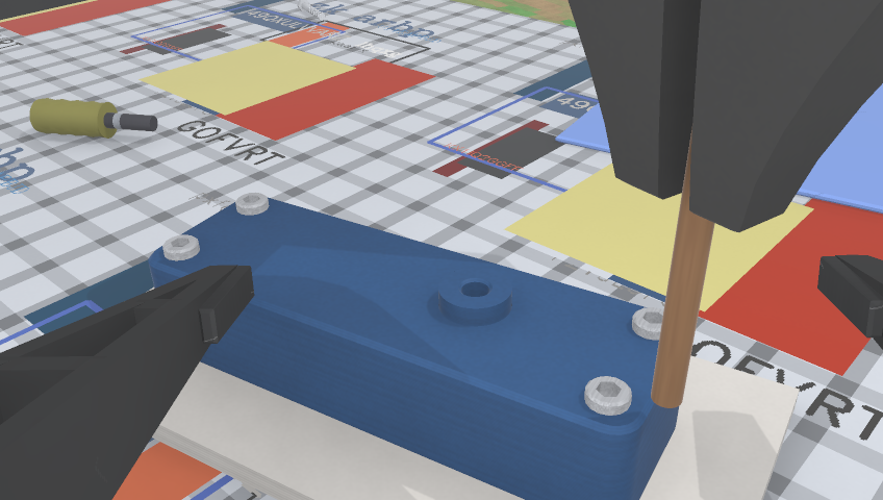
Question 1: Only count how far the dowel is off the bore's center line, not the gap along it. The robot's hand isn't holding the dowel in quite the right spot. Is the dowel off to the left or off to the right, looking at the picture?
It's off to the right.
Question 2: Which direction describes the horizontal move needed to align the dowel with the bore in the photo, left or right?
Left
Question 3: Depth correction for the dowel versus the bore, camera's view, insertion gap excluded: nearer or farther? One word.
farther
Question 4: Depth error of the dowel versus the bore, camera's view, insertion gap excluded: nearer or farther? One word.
nearer
